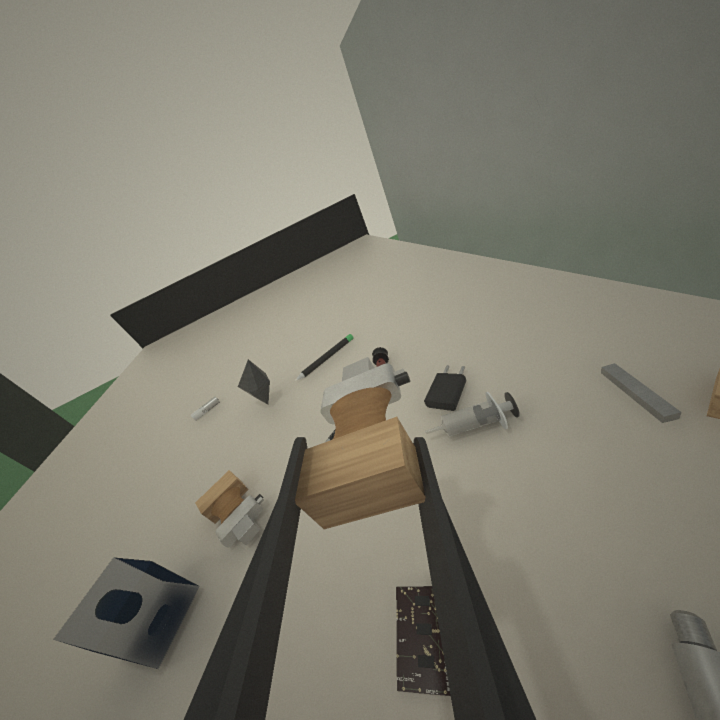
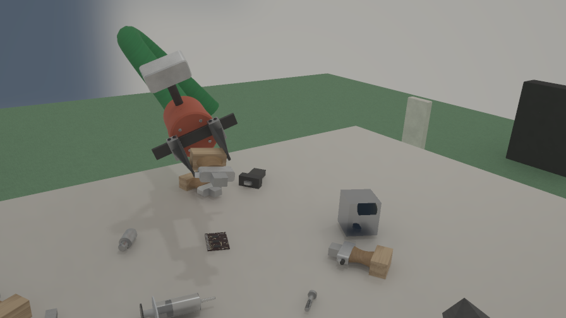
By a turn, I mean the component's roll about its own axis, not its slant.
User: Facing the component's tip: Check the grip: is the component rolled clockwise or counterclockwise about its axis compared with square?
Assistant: Clockwise
